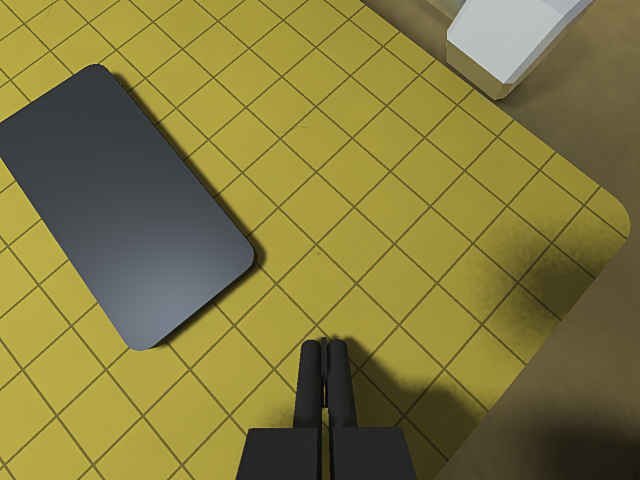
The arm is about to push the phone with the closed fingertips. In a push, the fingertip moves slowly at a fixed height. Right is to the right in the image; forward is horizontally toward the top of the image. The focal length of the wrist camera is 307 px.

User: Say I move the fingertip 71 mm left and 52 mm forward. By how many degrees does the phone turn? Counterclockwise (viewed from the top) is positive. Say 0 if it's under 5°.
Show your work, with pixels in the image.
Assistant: The push goes from (324, 354) to (173, 237).
In the image, it goes mostly left.
The center of mass is at (121, 195).
The push's line passes through the center of mass.
Pushing left, through the center of mass, slides it with almost no turn.
Answer: 0

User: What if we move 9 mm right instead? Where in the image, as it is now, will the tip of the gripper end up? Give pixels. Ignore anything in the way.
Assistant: (345, 354)

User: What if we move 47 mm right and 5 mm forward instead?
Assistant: (431, 341)
